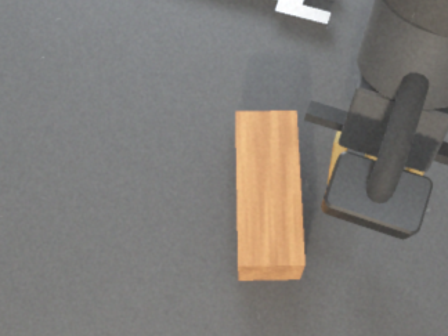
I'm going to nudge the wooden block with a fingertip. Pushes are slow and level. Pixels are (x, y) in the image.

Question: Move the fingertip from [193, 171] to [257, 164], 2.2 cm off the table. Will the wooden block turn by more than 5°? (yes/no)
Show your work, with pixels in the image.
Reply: In the image, it goes mostly right.
The center of mass is at [267, 195].
The push's line passes above the center of mass.
Pushing right, above the center of mass, turns it clockwise.
Answer: yes
